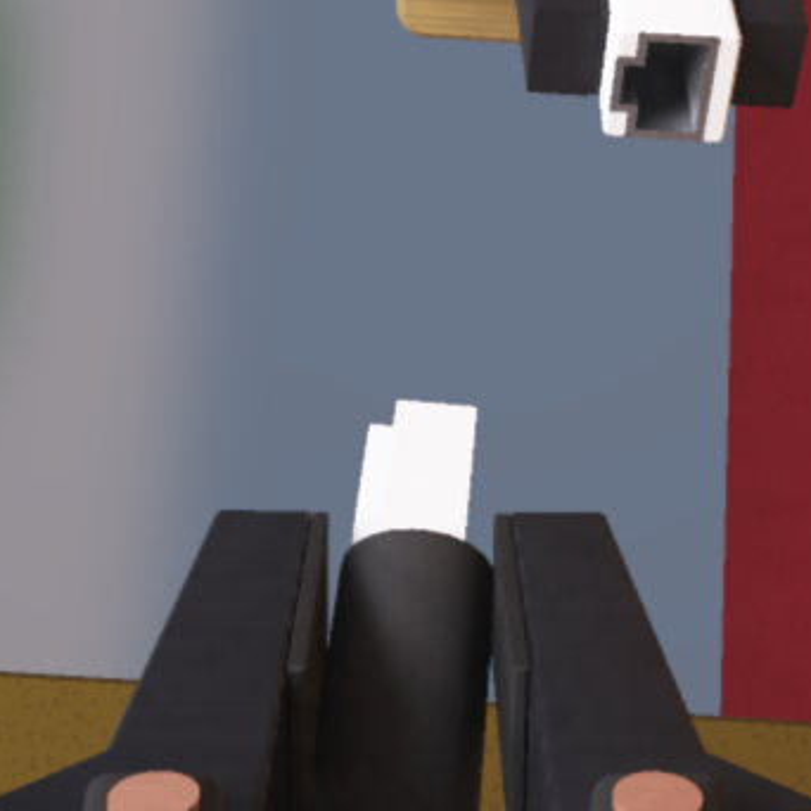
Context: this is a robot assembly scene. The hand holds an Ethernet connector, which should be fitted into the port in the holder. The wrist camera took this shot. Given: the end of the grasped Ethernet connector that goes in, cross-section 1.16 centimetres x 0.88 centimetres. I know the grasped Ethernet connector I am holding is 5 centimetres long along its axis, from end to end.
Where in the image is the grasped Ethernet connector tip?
(433, 448)

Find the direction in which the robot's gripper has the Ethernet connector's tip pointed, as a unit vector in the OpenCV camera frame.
[0.06, -0.60, 0.79]

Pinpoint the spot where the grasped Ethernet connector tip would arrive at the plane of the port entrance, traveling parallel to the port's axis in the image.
(448, 93)

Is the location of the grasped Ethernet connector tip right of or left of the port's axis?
left

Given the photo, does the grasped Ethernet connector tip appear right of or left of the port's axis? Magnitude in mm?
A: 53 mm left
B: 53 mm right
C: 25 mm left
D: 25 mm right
C

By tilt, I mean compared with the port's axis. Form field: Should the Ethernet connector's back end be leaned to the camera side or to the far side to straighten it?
The back end should be leaned 3° to the camera side.

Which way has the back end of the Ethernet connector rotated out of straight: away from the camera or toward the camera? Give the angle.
Away from the camera, 3°

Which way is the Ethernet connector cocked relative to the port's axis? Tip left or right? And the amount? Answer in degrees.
4° right

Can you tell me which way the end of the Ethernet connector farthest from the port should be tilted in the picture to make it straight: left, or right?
Right
